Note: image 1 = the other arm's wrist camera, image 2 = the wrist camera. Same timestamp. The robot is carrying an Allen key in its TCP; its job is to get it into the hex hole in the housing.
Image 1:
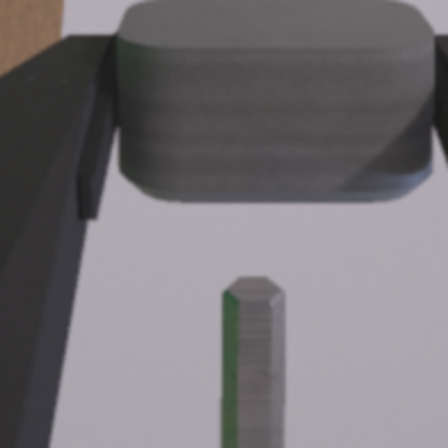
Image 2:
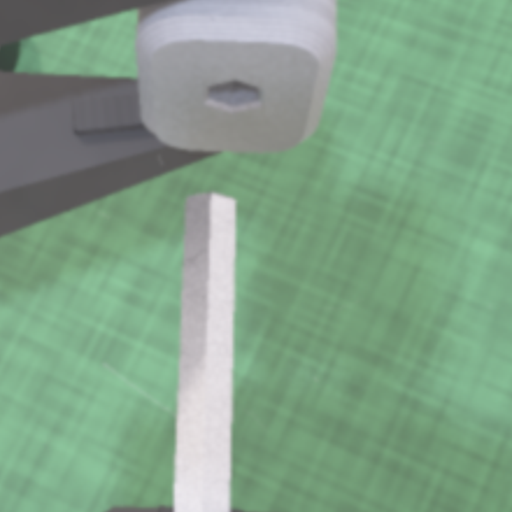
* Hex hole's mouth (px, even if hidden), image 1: (285, 165)
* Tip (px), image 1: (253, 288)
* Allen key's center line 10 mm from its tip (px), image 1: (253, 378)
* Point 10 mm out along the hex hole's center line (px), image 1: (285, 256)
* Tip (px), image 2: (210, 201)
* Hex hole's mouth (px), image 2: (233, 97)
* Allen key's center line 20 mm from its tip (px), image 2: (205, 362)
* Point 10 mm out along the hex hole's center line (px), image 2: (230, 172)
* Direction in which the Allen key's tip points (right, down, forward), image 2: [0.05, -0.94, 0.33]
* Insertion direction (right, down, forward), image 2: [0.07, -0.94, 0.34]
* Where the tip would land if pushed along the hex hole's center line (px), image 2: (214, 109)
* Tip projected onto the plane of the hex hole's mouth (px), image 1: (254, 173)
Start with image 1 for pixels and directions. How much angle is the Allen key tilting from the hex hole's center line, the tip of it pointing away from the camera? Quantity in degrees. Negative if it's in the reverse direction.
-1
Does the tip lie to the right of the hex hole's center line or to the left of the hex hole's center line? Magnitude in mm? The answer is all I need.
Left, 3.3 mm
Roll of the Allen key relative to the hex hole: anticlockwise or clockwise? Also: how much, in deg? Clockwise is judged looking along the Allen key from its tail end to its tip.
Clockwise, 1°
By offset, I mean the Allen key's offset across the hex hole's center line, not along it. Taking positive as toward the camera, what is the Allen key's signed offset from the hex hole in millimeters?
+2.4 mm
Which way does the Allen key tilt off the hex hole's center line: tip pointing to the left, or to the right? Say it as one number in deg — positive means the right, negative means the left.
0
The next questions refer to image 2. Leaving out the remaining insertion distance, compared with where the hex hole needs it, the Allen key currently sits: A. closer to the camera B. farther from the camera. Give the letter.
B
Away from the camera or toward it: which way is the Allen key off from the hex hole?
away
